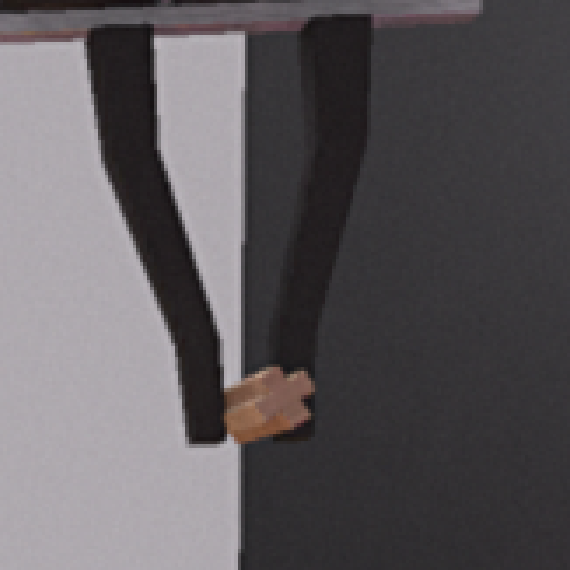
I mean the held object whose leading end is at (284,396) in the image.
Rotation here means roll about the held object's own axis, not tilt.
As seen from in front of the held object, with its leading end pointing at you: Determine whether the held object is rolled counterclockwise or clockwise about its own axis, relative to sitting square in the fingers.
counterclockwise
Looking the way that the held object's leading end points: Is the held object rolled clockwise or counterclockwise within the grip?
clockwise
